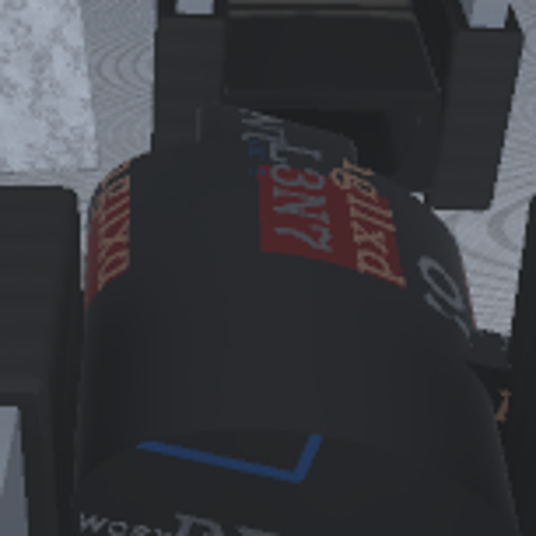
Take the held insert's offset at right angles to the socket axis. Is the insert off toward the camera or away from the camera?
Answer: toward the camera
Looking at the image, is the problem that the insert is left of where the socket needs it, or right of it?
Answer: It's left of it.
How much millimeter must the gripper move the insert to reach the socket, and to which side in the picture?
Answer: 4.8 mm to the right
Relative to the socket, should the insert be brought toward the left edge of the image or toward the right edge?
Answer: It should be brought toward the right edge.
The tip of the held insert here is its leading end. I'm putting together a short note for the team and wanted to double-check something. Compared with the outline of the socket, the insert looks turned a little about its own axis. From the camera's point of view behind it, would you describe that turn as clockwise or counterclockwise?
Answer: Clockwise
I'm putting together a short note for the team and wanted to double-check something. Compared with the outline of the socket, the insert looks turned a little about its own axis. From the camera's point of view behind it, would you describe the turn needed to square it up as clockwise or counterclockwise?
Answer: Counterclockwise
